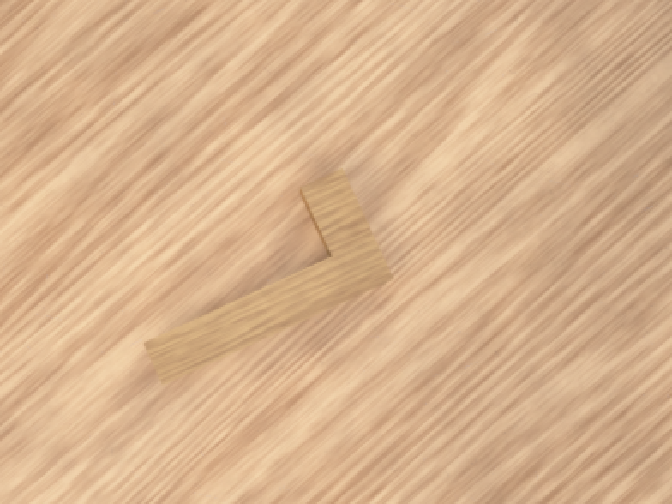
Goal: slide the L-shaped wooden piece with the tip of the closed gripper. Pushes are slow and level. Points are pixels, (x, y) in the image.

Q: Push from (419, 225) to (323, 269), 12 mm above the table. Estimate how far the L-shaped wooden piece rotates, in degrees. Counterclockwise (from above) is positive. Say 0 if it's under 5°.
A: 0
